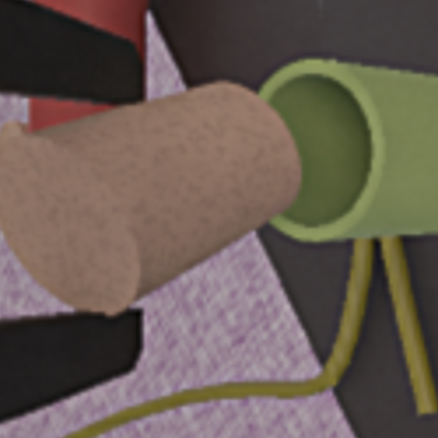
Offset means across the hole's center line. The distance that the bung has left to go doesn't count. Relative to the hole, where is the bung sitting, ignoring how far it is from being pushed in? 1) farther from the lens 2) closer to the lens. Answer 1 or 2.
1

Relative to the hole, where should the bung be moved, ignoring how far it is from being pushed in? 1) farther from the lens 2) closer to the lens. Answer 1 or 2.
2

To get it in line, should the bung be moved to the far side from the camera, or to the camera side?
To the camera side, 4 mm.

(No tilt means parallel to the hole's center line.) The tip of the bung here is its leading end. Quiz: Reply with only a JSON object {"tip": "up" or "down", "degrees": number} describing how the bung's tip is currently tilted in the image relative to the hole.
{"tip": "up", "degrees": 21}
